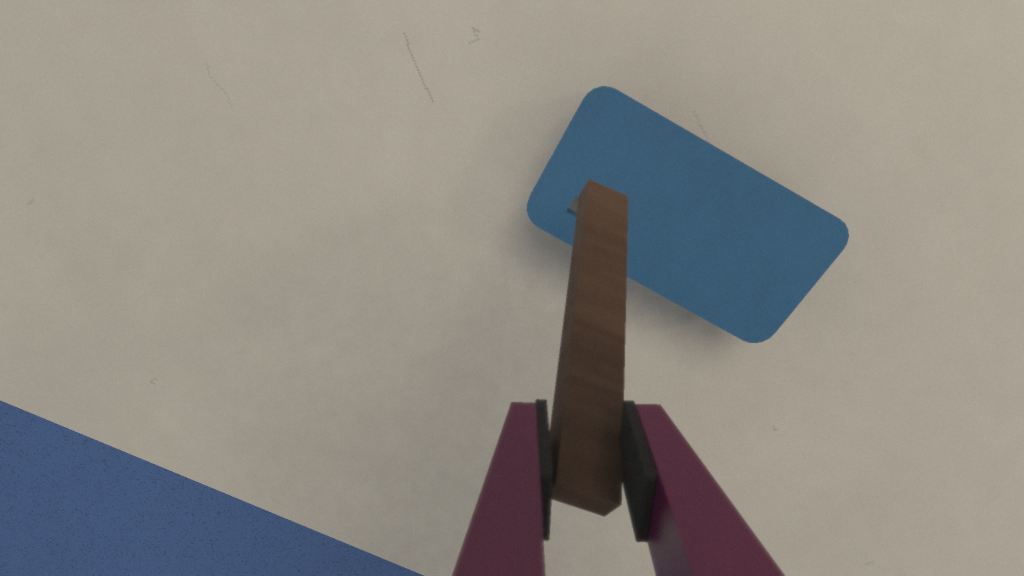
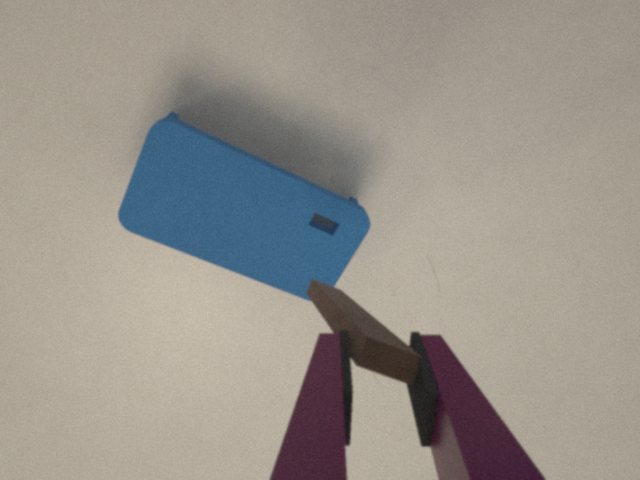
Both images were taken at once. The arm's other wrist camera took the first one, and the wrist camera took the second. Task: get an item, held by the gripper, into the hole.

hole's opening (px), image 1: (586, 212)
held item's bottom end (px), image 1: (603, 195)
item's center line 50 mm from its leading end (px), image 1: (591, 366)
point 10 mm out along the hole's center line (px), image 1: (587, 220)
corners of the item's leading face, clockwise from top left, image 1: (588, 179), (628, 196), (617, 211), (579, 195)
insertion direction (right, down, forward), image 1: [0.11, -0.36, 0.93]
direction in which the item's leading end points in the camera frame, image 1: [0.16, -0.70, 0.69]
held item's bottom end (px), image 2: (323, 291)
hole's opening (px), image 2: (324, 224)
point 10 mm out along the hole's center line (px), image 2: (327, 236)
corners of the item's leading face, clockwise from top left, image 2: (311, 278), (340, 289), (335, 304), (306, 293)
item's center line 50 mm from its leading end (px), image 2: (357, 327)
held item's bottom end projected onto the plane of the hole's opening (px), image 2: (315, 250)
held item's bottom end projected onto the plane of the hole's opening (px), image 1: (599, 175)
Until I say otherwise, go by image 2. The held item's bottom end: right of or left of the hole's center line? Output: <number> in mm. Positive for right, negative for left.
-5.1
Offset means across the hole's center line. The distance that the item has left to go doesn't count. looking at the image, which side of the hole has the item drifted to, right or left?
left
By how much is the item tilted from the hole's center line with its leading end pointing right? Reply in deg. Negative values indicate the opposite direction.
-7.4
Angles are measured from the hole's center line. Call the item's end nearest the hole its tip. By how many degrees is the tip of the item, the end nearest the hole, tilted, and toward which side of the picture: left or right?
7.4° to the left
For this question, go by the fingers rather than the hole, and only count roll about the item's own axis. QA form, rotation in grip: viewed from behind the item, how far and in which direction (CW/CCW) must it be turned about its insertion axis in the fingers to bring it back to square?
20.9° CCW
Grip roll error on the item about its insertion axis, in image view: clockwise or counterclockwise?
clockwise
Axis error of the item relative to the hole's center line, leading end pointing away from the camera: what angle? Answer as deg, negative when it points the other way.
23.1
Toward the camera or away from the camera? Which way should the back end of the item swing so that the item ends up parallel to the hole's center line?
away
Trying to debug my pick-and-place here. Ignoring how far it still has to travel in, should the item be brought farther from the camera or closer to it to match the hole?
Closer
